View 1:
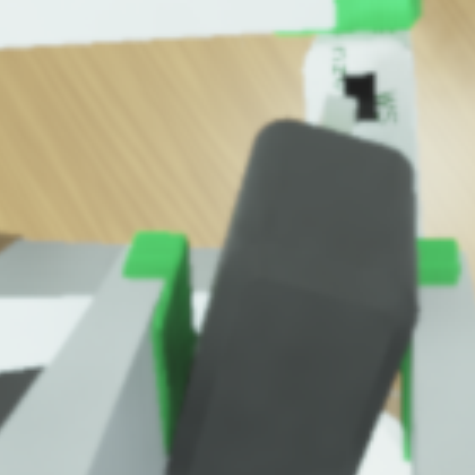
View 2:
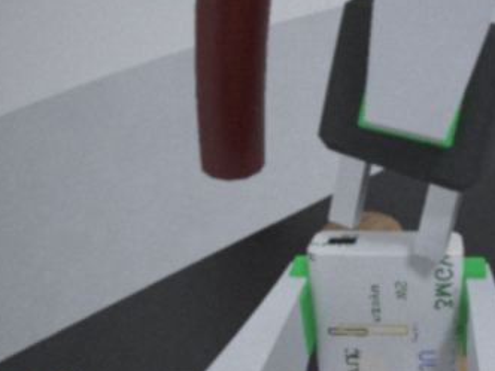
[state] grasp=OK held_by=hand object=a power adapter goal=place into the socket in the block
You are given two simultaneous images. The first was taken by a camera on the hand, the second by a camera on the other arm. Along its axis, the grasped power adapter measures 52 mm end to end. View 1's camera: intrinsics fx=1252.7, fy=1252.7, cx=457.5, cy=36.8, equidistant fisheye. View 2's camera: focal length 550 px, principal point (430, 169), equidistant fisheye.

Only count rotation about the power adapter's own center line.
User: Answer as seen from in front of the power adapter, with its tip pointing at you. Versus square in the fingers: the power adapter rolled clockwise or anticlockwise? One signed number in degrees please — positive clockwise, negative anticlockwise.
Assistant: -17
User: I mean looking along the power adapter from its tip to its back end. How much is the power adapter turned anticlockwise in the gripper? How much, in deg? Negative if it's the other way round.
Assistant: 17
